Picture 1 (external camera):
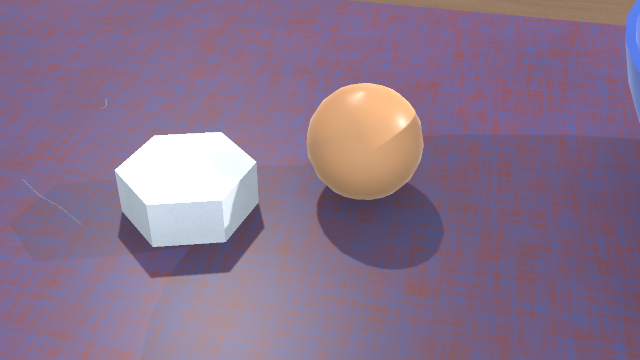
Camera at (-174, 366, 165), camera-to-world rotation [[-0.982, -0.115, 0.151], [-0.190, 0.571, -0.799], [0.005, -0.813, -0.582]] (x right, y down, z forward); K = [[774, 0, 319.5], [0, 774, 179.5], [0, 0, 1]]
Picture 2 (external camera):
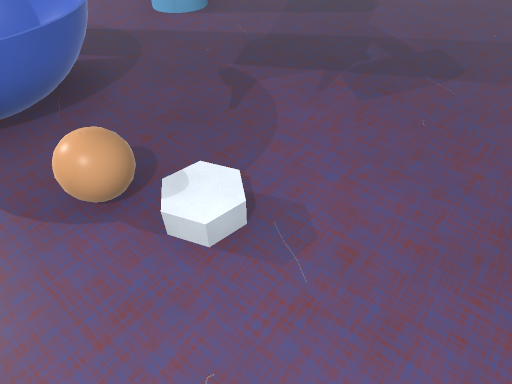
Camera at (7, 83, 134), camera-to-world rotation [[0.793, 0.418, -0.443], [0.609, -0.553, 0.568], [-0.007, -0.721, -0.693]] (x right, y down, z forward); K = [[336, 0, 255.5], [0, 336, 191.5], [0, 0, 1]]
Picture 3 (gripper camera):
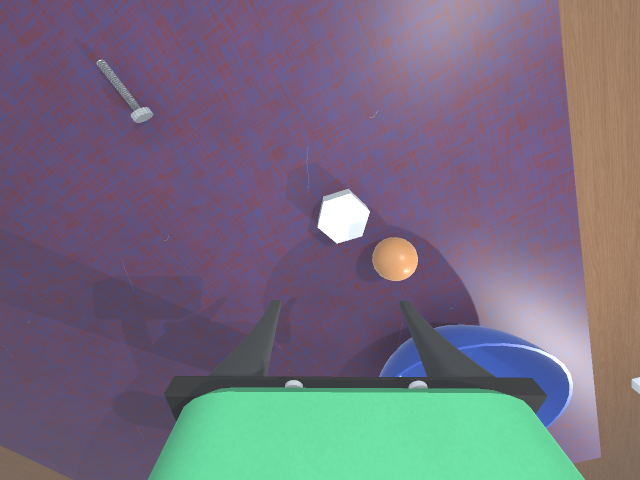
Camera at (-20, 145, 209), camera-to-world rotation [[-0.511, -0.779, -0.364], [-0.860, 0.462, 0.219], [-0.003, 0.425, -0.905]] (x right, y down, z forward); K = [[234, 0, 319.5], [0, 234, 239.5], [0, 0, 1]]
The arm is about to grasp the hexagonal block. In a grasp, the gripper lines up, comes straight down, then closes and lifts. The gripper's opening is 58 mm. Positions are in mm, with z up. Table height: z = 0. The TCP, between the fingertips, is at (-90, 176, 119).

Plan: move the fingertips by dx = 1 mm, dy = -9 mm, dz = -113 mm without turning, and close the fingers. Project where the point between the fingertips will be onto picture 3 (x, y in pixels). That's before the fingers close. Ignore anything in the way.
(338, 215)

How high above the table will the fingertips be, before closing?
5 mm

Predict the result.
It's held firmly, and lifts cleanly.

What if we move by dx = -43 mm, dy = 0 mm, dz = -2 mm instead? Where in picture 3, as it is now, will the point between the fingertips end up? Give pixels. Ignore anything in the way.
(376, 352)

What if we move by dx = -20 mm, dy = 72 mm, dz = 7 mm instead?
(246, 386)

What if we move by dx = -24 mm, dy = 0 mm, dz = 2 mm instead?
(363, 338)

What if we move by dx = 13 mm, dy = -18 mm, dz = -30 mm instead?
(353, 238)

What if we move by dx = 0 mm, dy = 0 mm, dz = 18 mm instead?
(343, 332)

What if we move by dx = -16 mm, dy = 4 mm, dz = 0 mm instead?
(348, 326)

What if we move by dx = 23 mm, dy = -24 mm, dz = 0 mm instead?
(364, 244)

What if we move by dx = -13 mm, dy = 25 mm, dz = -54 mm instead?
(313, 280)
